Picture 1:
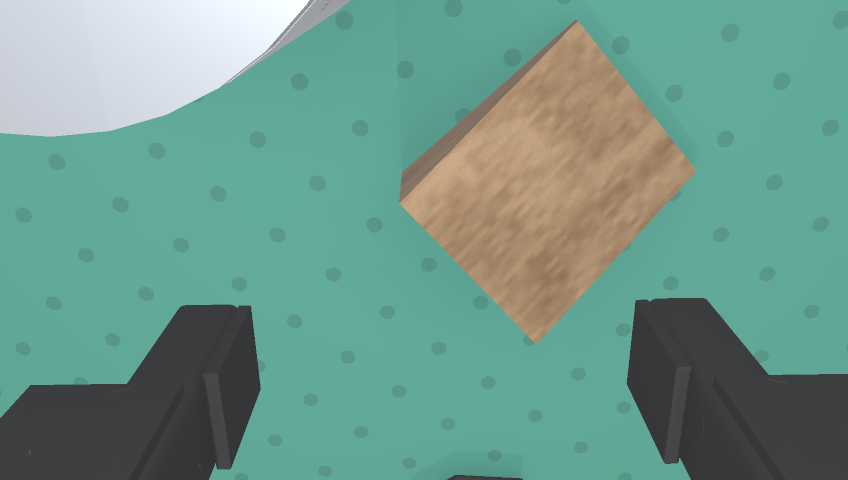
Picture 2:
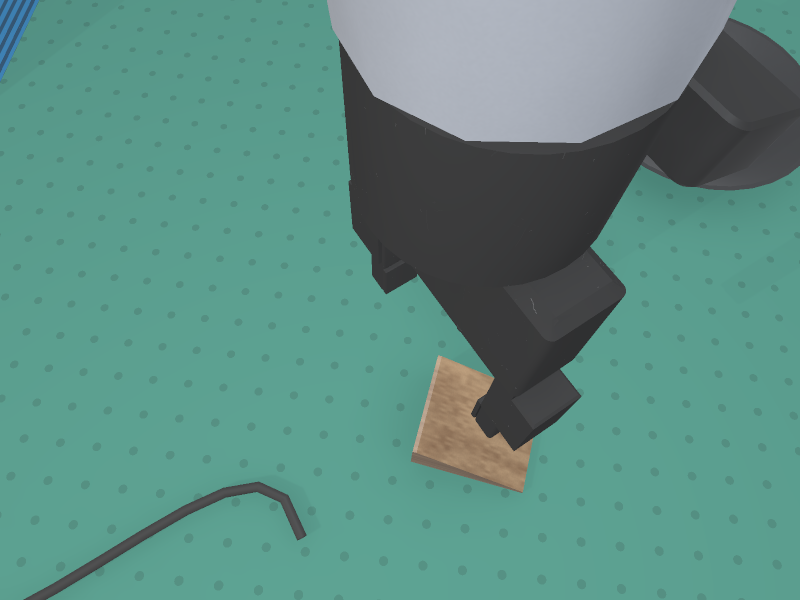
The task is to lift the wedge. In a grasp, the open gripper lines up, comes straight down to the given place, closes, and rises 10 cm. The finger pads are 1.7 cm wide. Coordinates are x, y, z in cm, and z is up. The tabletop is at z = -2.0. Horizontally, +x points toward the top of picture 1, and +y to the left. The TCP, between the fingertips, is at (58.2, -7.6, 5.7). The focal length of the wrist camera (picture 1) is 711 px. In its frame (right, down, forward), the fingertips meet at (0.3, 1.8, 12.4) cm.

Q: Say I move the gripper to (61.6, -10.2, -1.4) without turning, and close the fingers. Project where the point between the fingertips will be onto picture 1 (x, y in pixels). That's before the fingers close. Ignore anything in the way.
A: (541, 82)

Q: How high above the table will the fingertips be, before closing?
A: 0.6 cm

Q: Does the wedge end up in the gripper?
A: No.

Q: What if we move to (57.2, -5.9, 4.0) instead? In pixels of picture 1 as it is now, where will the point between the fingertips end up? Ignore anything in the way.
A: (355, 342)

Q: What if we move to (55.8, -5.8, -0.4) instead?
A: (367, 308)

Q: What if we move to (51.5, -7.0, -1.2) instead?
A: (413, 425)

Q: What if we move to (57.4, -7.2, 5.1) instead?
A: (417, 366)

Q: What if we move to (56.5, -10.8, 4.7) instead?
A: (602, 397)
